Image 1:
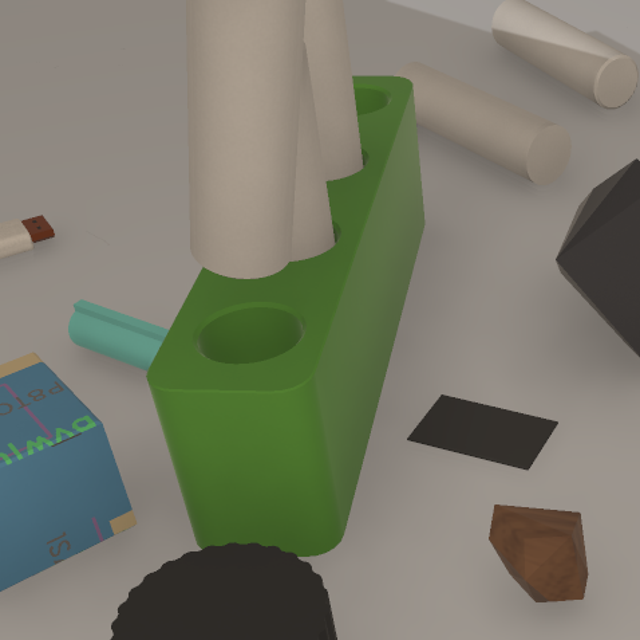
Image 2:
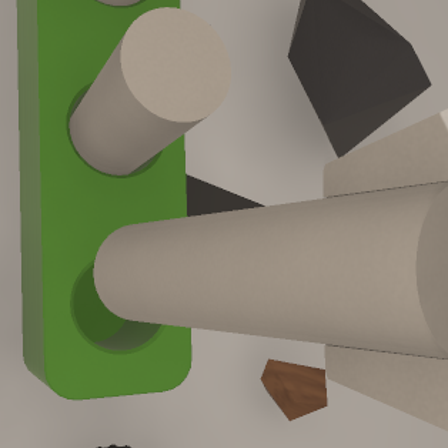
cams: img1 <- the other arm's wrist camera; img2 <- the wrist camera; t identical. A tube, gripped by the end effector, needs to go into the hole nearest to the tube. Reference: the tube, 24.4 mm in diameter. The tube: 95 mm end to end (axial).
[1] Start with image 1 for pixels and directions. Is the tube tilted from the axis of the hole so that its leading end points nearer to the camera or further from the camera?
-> Further
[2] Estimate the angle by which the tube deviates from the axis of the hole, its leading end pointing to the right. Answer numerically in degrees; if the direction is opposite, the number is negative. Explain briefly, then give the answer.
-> Leading end at [241, 253]
50 mm back along its center line: [245, 57]
If it were straight, that would be at [197, 47]
The difference has a component of 44.4 px to the right
At about 4.66 px/mm, that's 44.4 / 4.66 = 9.5 mm
Its rear end leans asin(9.5 / 50) = 11° that way, so its leading end points to the left
=> -11
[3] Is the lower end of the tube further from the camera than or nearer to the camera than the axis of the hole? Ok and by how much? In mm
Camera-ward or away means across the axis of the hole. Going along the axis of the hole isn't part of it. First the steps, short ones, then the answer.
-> Image 1: leading end at [241, 253], hole at [249, 331]
Image 2: leading end at [136, 272], hole at [122, 302]
Let g be the gap along the axis, d the offset away from image 1's camera, and s the offset to the right in image 1
s ≈ 2.0 mm
In image 1 it looks 19.2 mm out along the axis: 0.85 g + 0.52 d = 19.2
In image 2 it looks -7.7 mm across the axis (down is positive): -0.93 d - 0.37 s = -7.7
Solving: g = 18.0 mm, d = 7.5 mm
=> 7.5 mm further
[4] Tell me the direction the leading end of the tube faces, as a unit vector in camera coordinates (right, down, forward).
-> [-0.19, 0.68, 0.71]
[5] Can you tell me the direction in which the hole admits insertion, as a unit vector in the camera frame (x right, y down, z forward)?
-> [0.03, 0.74, 0.68]
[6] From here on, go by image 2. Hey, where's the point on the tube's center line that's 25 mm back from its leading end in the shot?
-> [189, 272]
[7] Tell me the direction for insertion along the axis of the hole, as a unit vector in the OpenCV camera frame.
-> [-0.40, 0.07, 0.91]
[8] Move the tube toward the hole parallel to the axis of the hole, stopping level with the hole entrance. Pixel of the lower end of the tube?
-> [119, 275]
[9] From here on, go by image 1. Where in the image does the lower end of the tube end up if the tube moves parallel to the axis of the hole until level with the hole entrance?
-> [254, 315]
